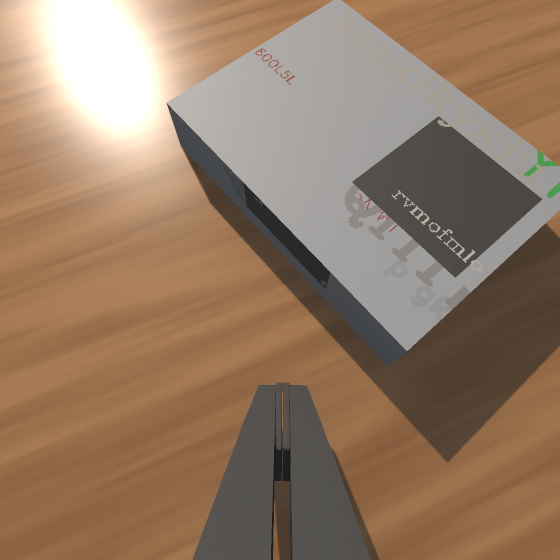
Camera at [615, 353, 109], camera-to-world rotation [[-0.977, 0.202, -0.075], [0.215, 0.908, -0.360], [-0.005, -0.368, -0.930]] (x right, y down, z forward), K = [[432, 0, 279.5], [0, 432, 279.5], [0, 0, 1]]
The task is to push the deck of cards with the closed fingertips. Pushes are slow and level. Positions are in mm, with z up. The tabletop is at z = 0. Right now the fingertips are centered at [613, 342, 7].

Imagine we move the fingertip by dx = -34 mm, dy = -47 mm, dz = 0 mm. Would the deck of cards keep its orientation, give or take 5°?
No
